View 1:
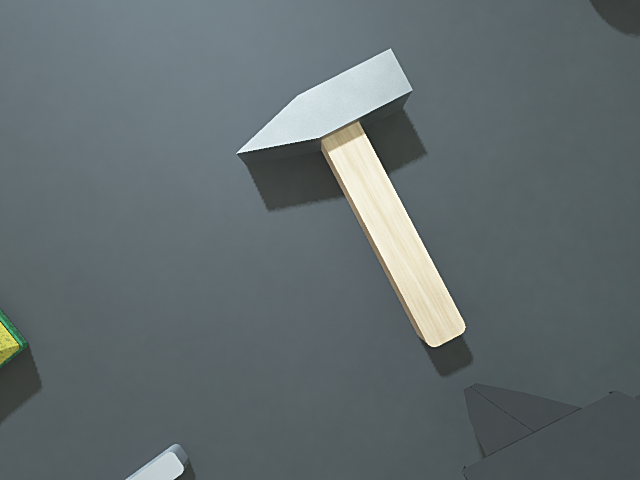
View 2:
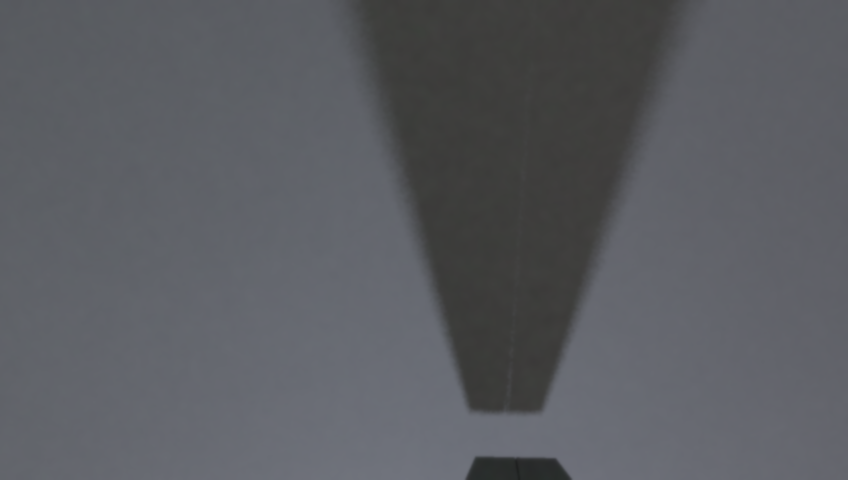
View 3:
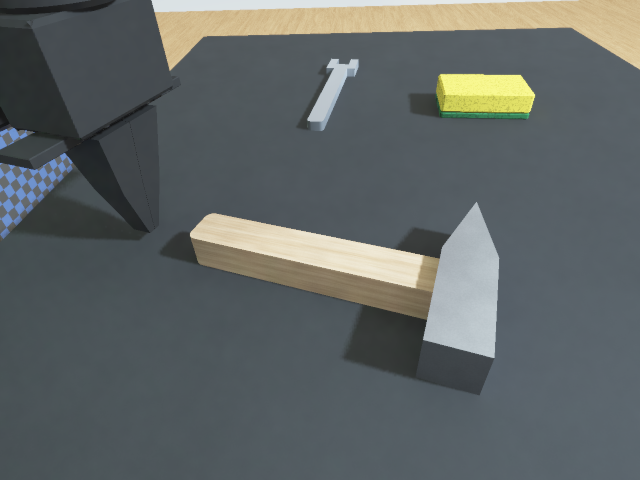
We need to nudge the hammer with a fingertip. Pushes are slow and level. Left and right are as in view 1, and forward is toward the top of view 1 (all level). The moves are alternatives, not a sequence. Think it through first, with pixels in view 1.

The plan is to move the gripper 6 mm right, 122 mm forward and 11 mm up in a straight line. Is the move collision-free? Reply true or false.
Path of the gripper's tip: [473, 394] to [486, 217]
Height above the table: 9 mm to 20 mm
Nothing is in the way.
Answer: true

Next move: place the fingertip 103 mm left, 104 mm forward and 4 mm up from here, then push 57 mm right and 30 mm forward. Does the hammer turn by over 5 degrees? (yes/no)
Center of mass: [339, 121]
Path: [324, 244] to [407, 201]
Looking along the push, its line passes 70 mm right of the center of mass.
Pushing on the right turns it counterclockwise.
Answer: yes

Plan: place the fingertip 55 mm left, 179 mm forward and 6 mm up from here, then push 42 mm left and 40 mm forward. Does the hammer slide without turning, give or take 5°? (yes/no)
Center of mass: [339, 121]
Path: [393, 135] to [332, 79]
Looking along the push, its line passes 19 mm right of the center of mass.
Pushing on the right turns it counterclockwise.
Answer: no
